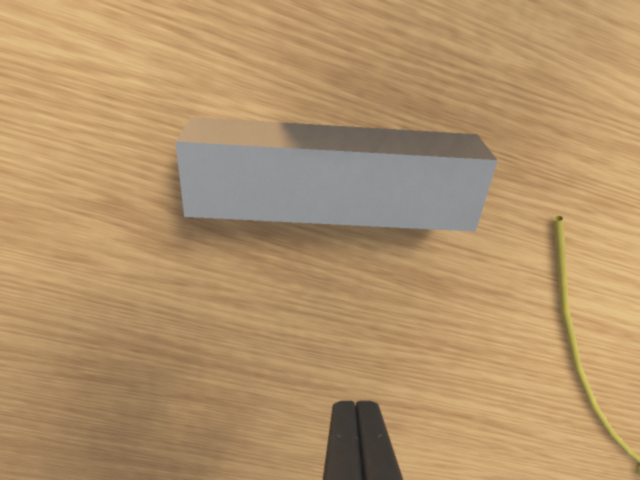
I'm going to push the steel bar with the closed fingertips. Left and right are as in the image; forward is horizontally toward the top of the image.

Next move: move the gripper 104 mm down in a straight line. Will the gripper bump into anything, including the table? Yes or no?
Yes
